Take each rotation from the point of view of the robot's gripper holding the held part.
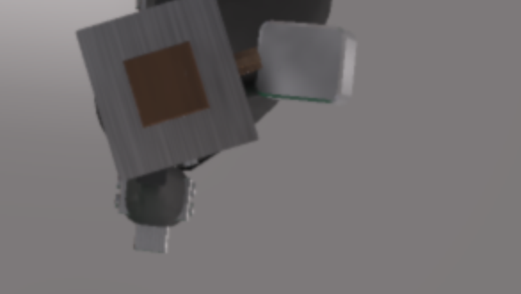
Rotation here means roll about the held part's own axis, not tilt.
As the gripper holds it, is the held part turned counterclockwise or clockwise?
clockwise

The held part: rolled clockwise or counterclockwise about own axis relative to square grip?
clockwise
